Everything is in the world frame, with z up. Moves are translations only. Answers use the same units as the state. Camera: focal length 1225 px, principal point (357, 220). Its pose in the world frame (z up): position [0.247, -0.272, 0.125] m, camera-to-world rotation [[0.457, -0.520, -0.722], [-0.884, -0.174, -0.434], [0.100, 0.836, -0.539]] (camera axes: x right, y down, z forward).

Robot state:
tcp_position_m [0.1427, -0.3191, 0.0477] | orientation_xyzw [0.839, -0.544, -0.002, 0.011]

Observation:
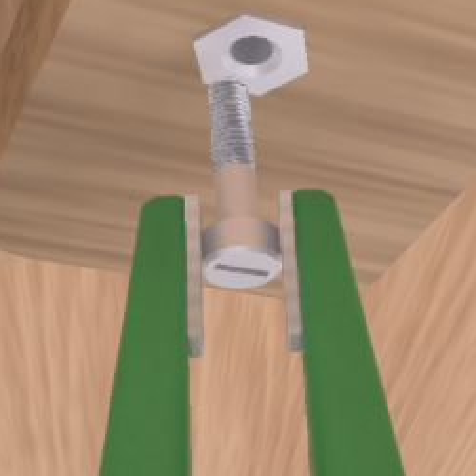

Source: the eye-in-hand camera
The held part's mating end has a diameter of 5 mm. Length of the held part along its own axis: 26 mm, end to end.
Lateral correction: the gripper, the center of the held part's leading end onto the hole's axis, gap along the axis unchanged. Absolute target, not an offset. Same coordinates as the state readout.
[0.1434, -0.3223, 0.0477]
